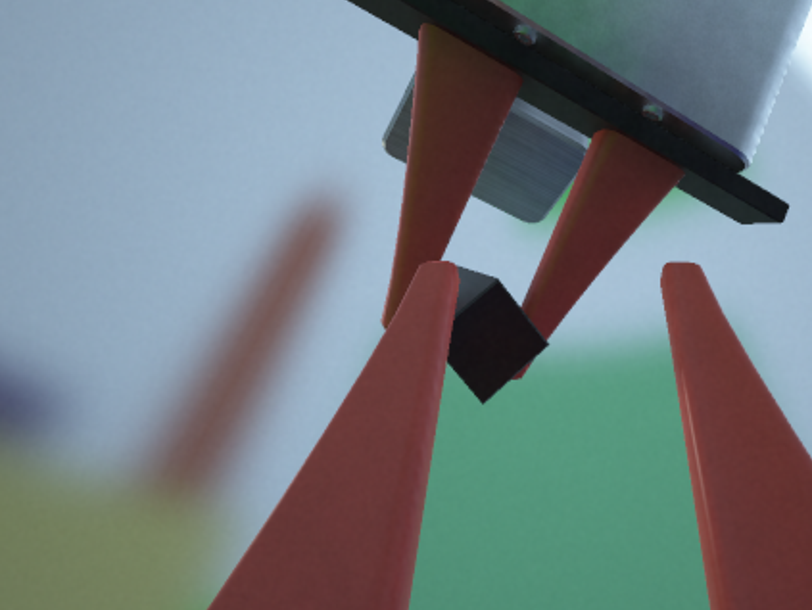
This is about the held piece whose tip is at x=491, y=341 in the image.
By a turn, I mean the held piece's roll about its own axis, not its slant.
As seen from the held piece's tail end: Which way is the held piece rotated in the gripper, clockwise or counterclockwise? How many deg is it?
counterclockwise, 27 degrees
